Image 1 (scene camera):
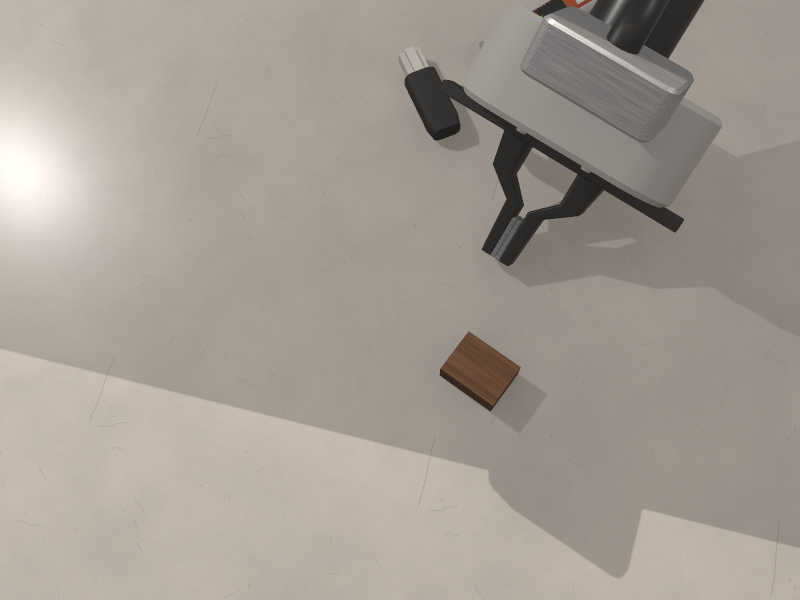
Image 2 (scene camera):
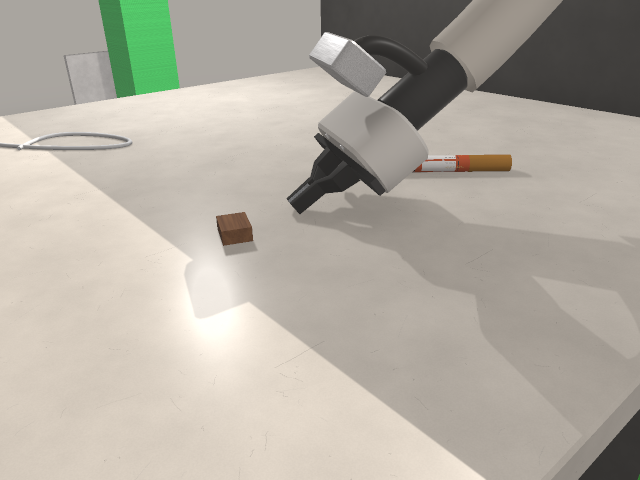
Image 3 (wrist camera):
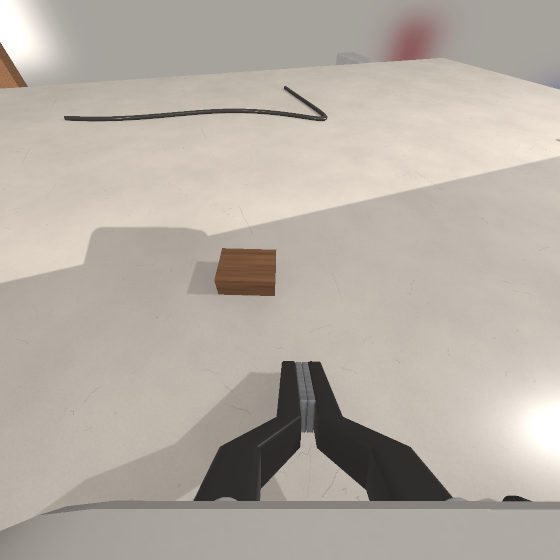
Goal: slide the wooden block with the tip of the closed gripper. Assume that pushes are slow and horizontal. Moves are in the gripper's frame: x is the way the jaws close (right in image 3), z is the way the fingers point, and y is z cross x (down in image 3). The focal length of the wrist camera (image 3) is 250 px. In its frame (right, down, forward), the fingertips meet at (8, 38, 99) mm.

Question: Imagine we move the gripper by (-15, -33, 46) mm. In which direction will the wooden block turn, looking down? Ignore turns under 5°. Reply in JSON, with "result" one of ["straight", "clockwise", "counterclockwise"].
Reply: {"result": "counterclockwise"}

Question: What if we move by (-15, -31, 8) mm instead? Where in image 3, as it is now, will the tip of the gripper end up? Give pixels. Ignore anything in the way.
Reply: (263, 294)
